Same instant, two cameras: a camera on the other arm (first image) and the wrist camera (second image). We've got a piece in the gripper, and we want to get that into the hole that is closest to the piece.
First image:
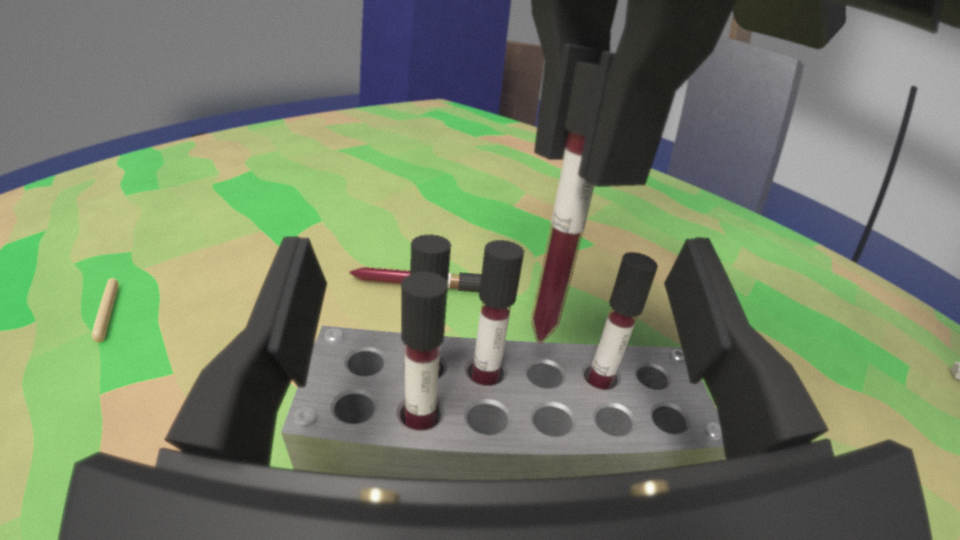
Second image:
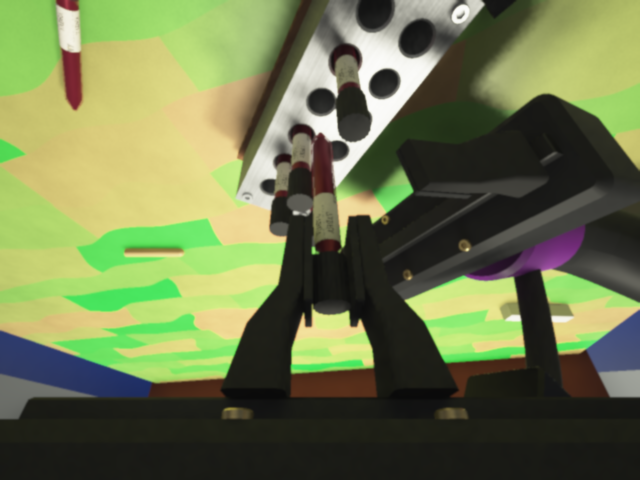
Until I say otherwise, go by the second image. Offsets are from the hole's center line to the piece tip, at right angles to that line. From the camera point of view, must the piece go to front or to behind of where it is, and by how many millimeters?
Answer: To front, 5.0 mm
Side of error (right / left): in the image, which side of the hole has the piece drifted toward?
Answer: Left
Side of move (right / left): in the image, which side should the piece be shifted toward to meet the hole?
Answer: Right
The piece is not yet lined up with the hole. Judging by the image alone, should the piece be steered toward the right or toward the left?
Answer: Toward the right
